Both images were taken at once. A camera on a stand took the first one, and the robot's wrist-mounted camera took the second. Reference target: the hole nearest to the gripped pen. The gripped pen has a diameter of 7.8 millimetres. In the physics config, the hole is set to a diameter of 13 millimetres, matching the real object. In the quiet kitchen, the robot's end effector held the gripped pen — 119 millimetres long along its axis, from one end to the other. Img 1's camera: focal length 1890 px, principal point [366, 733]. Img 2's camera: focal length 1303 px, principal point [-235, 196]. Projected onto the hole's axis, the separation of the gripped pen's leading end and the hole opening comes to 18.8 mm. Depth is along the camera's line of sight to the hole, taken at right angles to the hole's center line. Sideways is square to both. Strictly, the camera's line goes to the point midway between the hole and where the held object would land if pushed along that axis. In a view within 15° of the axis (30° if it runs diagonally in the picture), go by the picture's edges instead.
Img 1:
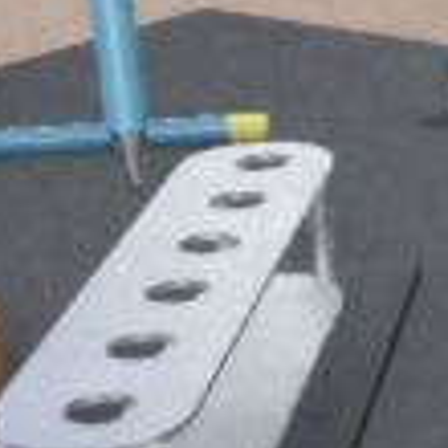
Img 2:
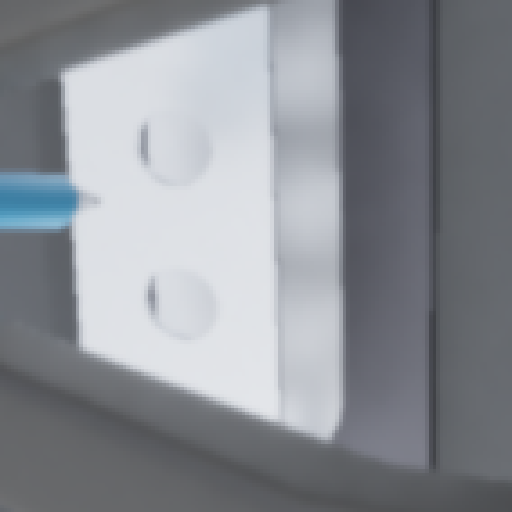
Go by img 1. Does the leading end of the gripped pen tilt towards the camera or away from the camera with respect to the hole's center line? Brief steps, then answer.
If it were straight, the gripped pen would be seen about 73° from end-on
It's seen about 89° from end-on
Its tail end leans 89 - 73 = 16° away from the camera, so its leading end points towards the camera
Answer: towards

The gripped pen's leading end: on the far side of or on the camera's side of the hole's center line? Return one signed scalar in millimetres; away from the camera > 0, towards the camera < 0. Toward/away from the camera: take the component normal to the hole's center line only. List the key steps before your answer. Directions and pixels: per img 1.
Img 1: leading end at [137, 199], hole at [177, 291]
Img 2: leading end at [98, 201], hole at [173, 148]
Let g be the gap along the axis, d the offset away from img 1's camera, and s the offset to the right in img 1
s ≈ -5.1 mm
In img 1 it looks 16.8 mm out along the axis: 0.94 g + 0.33 d = 16.8
In img 2 it looks 1.4 mm across the axis (down is positive): -0.97 d + 0.25 s = 1.4
Solving: g = 18.8 mm, d = -2.8 mm
Answer: -2.8

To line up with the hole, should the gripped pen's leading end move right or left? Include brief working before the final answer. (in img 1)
Leading end at [137, 199], hole at [177, 291]
Gap along the axis ≈ 18.8 mm
Pushed straight in, it lands at [150, 299]
Its miss has a component of 27.4 px left
Scale that way ≈ 5.34 px/mm
Offset = 27.4 / 5.34 = 5.1 mm
Answer: right
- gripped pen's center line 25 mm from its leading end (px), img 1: [118, 54]
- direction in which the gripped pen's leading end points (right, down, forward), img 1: [0.10, 0.95, 0.29]
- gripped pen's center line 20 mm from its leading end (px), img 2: [26, 200]
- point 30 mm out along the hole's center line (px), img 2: [88, 196]
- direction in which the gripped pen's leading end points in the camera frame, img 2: [0.71, 0.00, 0.71]
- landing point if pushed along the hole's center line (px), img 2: [150, 170]

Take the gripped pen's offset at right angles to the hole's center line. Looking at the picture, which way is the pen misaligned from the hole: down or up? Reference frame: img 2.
Down
